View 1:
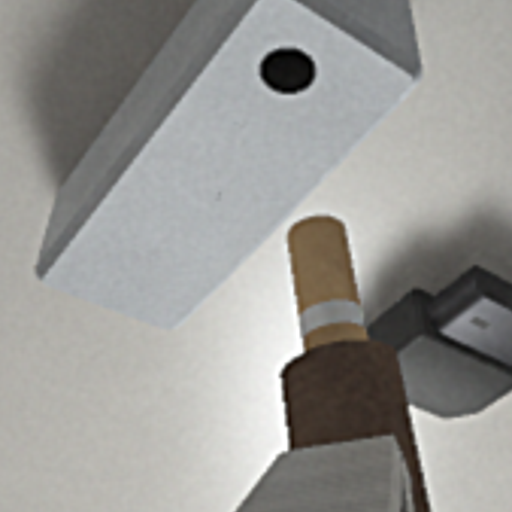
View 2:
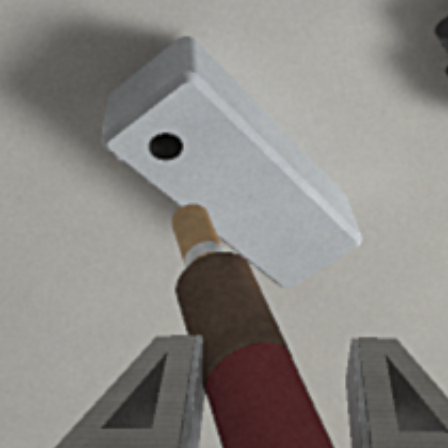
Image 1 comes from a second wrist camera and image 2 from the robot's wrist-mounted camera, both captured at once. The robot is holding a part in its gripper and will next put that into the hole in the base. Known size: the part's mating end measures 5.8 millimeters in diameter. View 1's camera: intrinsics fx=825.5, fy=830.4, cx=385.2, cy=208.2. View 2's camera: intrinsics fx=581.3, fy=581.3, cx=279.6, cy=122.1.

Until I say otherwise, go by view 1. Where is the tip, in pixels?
(316, 231)

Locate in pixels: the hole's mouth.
(288, 71)

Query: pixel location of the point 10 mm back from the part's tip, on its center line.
(331, 324)

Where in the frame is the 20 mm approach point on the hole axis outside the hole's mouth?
(287, 195)

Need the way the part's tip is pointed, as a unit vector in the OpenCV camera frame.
[-0.19, -0.81, 0.56]

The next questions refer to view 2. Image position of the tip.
(189, 218)

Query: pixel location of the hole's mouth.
(165, 146)

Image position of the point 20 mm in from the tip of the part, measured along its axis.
(226, 314)

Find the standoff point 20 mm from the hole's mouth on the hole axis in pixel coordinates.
(165, 221)

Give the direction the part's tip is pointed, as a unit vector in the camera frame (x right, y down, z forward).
[-0.35, -0.46, 0.81]

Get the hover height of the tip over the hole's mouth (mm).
21.6

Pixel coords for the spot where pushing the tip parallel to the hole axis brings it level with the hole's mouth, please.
(186, 137)

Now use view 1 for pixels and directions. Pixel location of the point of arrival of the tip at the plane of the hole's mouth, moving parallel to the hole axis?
(312, 95)

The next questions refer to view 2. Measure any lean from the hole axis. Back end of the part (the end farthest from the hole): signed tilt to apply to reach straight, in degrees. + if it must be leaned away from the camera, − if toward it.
5°

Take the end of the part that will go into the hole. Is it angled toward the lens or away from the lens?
Away from the lens

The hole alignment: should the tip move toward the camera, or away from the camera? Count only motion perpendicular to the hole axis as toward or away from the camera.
Away

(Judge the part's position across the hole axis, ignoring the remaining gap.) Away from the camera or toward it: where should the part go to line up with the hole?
Away from it

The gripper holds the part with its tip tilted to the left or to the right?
The tip is tilted to the left.

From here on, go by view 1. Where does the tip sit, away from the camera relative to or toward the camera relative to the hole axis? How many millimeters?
3.2 mm away

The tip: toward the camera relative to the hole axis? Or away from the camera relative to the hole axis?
Away
